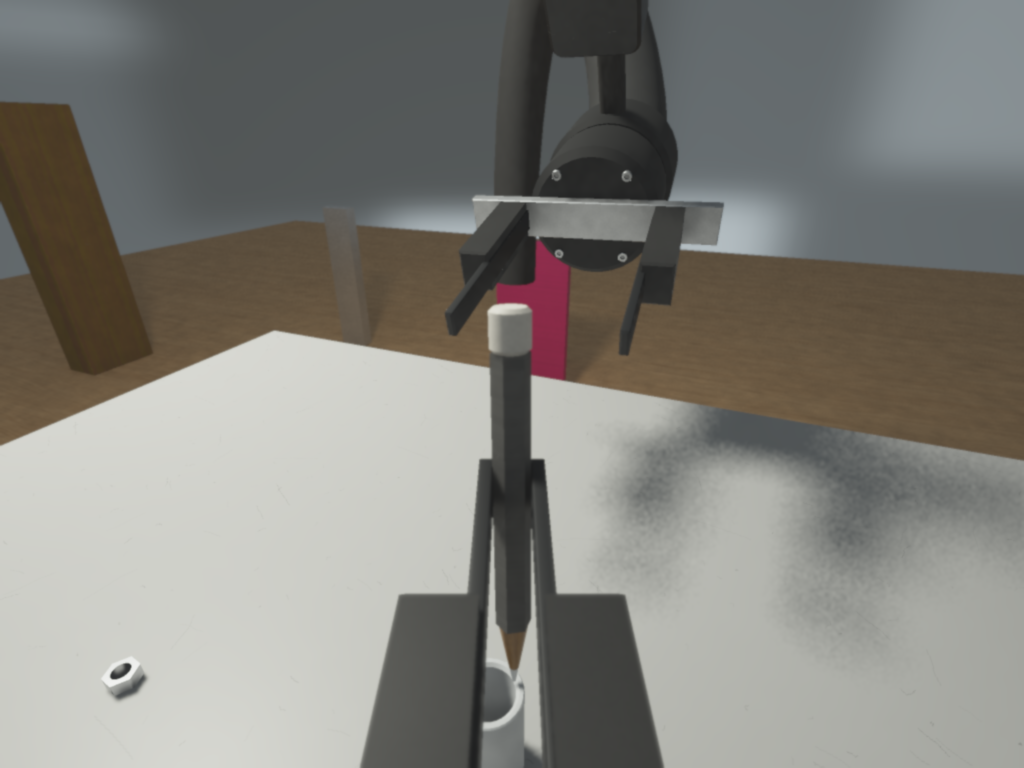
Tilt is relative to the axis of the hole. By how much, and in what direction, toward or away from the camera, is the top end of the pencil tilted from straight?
10° away from the camera

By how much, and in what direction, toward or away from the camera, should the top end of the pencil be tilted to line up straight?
10° toward the camera

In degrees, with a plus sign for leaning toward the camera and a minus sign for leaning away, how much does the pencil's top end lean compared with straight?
-10°

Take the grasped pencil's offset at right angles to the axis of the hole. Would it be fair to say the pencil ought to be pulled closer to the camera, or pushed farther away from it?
pulled

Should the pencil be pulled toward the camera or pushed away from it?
pulled

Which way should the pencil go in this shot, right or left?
It should go left.

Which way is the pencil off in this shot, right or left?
It's off to the right.

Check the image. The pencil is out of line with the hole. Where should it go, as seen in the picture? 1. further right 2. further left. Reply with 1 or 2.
2
